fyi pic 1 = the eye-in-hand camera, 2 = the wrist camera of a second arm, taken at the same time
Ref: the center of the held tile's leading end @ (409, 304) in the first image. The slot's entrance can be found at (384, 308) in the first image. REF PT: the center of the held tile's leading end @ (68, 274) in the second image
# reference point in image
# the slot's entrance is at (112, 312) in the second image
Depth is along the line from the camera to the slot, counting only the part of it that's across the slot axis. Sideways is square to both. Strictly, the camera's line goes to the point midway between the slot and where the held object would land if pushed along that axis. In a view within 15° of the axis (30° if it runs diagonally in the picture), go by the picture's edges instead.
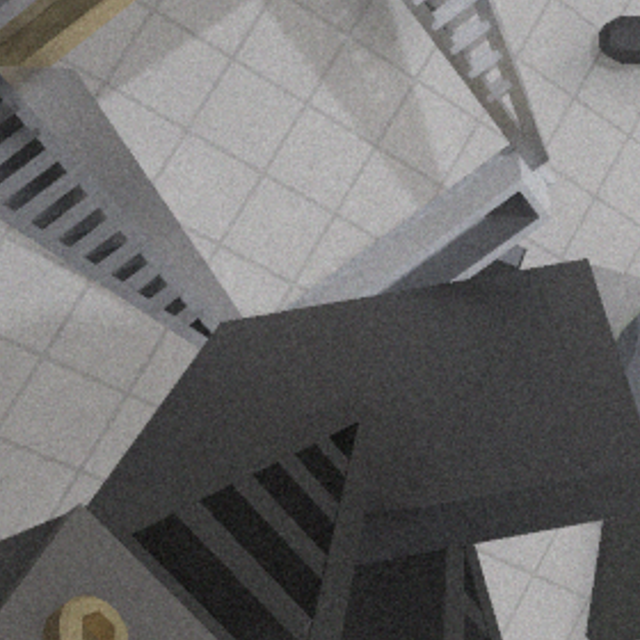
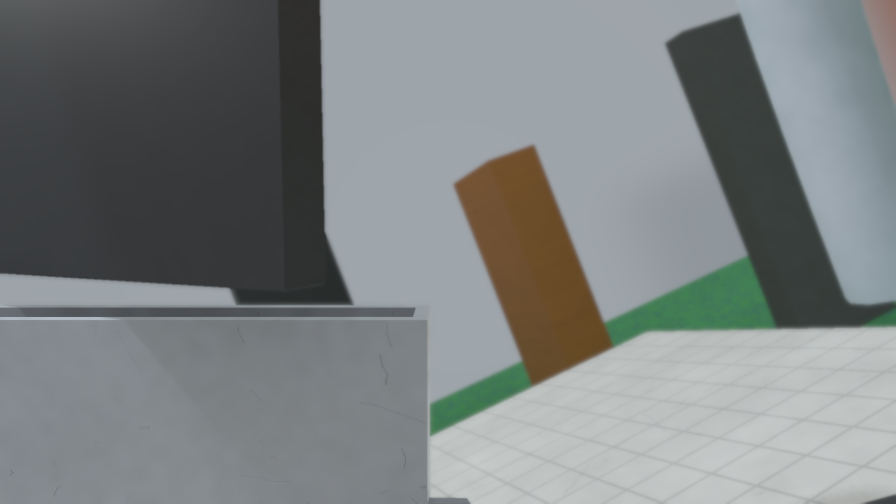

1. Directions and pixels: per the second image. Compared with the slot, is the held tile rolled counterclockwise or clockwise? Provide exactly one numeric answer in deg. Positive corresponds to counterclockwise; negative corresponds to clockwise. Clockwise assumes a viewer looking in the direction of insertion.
-27

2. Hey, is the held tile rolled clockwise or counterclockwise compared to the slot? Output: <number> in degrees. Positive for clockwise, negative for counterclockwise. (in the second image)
27

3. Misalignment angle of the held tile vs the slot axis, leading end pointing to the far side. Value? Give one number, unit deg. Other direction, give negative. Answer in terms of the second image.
-1

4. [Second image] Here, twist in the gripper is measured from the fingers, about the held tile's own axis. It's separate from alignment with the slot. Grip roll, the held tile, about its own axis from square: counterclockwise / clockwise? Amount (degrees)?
clockwise, 26°

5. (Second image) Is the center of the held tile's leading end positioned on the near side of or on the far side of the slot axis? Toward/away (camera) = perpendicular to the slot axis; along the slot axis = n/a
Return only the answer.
far side

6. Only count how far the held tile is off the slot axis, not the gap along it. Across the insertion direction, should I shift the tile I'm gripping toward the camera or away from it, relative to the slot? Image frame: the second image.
I should shift it toward the camera.
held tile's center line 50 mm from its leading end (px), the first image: (378, 438)
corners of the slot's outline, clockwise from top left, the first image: (232, 398), (519, 190), (540, 217), (254, 422)
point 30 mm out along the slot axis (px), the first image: (360, 376)
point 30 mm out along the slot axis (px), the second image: (102, 35)
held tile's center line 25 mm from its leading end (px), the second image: (58, 46)
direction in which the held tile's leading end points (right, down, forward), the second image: [0.01, 1.00, 0.07]
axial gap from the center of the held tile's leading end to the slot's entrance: 4.1 mm
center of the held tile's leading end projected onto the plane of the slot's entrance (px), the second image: (70, 310)
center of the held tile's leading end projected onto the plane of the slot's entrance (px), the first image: (411, 297)

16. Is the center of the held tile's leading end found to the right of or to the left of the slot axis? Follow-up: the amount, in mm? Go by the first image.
right, 4.0 mm

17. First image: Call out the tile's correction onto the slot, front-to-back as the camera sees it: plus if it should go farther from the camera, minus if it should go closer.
+3.6 mm

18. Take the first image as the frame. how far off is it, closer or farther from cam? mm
closer, 3.6 mm
